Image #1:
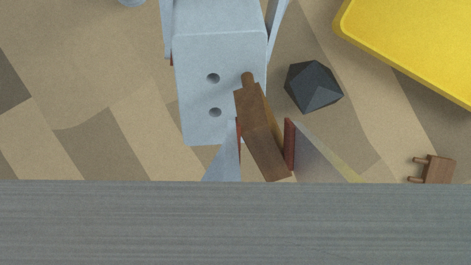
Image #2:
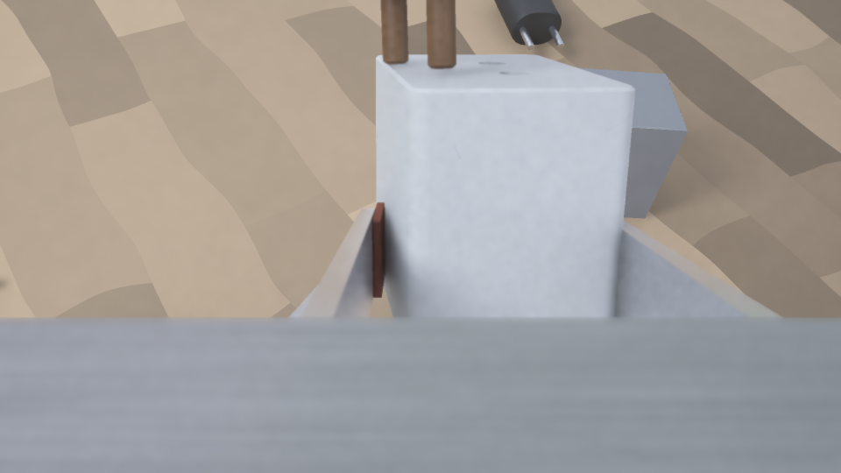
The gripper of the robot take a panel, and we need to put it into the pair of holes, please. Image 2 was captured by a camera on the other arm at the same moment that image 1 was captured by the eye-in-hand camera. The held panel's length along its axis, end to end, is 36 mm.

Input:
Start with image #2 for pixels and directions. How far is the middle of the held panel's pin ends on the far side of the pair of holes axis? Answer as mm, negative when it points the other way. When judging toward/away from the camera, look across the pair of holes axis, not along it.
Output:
-5

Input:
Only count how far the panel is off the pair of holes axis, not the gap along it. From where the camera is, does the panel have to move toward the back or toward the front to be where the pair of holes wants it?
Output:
back

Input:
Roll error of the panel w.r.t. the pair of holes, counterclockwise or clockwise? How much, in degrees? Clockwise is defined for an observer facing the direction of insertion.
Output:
Counterclockwise, 20 degrees

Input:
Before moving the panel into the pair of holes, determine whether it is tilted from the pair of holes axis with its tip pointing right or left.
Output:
Right

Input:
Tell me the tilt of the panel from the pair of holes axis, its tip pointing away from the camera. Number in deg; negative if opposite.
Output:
-2

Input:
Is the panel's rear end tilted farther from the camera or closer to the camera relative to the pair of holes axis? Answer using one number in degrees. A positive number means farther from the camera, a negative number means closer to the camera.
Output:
2

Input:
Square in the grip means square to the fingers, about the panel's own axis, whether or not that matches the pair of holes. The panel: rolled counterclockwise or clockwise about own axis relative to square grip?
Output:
Counterclockwise
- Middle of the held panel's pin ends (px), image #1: (254, 91)
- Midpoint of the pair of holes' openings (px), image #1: (214, 96)
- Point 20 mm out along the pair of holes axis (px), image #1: (216, 128)
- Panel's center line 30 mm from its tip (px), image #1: (265, 144)
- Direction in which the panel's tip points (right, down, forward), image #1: [-0.11, -0.70, 0.70]
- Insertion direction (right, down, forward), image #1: [-0.08, -0.68, 0.73]
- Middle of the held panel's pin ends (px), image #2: (417, 65)
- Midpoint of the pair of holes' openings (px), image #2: (502, 68)
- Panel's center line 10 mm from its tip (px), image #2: (416, 8)
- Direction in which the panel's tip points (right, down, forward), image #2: [0.03, 0.96, 0.27]
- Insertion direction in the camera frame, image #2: [-0.01, 0.95, 0.30]
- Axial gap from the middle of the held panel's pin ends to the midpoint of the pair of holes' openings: 1 mm
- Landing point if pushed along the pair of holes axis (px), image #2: (417, 69)
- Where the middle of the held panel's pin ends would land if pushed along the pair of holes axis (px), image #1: (253, 90)
